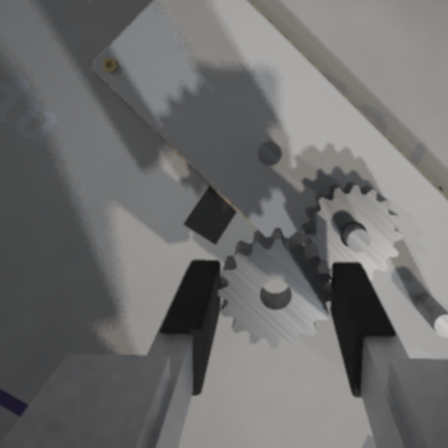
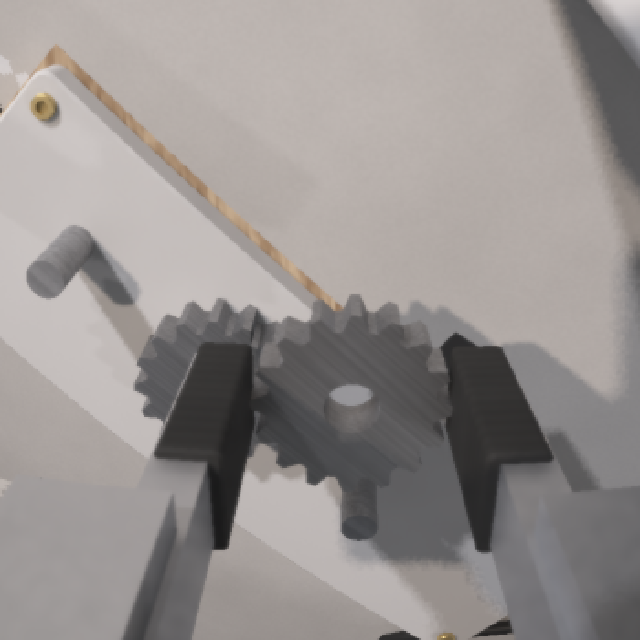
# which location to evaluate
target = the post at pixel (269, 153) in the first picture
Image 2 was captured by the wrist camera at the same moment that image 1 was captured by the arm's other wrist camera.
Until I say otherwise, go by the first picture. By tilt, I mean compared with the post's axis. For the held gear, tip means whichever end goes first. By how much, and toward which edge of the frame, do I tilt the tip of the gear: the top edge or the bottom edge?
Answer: 7° toward the bottom edge
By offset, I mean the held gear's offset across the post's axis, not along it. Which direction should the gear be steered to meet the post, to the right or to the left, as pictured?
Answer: It should be steered to the left.
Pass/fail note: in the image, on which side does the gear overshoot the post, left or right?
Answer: Right
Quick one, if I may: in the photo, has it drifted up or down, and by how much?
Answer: Down, 37.2 mm
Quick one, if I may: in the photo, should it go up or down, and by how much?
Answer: Up, 37.2 mm
